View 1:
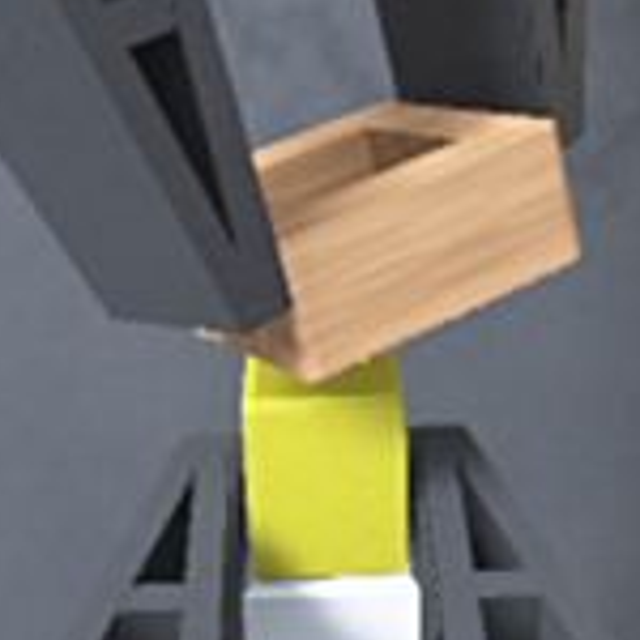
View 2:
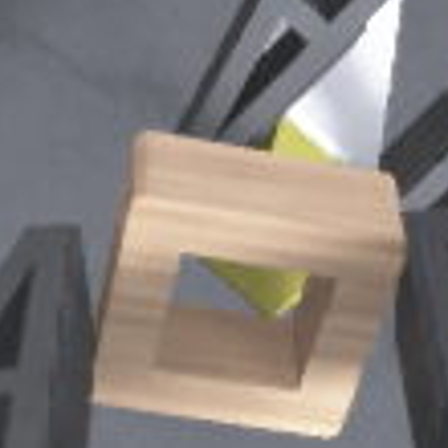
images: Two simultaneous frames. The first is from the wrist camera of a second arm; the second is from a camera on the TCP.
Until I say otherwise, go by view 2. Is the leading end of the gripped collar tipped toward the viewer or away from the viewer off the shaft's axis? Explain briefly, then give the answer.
Leading end at (239, 254)
10 mm back along its center line: (241, 310)
If it were straight, that would be at (226, 298)
The difference has a component of 7.9 px away from the viewer
At about 7.65 px/mm, that's 7.9 / 7.65 = 1.0 mm
Its back end leans asin(1.0 / 10) = 6° that way, so its leading end points toward the viewer
Answer: toward
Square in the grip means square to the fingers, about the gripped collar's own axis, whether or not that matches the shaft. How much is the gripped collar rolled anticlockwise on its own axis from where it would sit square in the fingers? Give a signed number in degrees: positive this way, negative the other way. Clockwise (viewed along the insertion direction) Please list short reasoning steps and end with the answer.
Across its leading end, its midline runs from (113, 233) to (361, 274)
Square in the fingers, that would run from (112, 260) to (366, 249)
So it's rolled about 15° clockwise
Answer: -15
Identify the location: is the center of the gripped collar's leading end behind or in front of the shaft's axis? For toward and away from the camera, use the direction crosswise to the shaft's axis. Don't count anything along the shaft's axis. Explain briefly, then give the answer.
View 2: leading end at (239, 254), shaft at (267, 252)
View 1: leading end at (367, 291), shaft at (321, 371)
Let g be the gap along the axis, d the offset away from view 2's camera, and s the offset to the right in view 2
s ≈ -3.2 mm
In view 2 it looks 1.0 mm out along the axis: 0.5 g + 0.86 d + 0.02 s = 1.0
In view 1 it looks 7.4 mm out along the axis: 0.93 g + 0.32 d - 0.18 s = 7.4
Solving: g = 8.6 mm, d = -3.8 mm
Answer: in front
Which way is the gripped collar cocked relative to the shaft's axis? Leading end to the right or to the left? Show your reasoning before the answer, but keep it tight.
Leading end at (239, 254)
10 mm back along its center line: (241, 310)
If it were straight, that would be at (226, 298)
The difference has a component of 17.5 px to the right
At about 9.07 px/mm, that's 17.5 / 9.07 = 1.9 mm
Its back end leans asin(1.9 / 10) = 11° that way, so its leading end points to the left
Answer: left
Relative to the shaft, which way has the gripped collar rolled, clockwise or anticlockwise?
anticlockwise
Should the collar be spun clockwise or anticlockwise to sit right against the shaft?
clockwise
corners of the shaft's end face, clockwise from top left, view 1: (256, 349), (385, 345), (393, 394), (252, 400)
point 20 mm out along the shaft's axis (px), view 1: (314, 169)
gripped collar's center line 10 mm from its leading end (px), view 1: (341, 191)
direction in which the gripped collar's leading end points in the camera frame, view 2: [-0.03, -0.61, 0.79]
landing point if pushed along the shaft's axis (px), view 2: (249, 219)
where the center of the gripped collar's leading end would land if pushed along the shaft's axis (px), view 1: (370, 375)
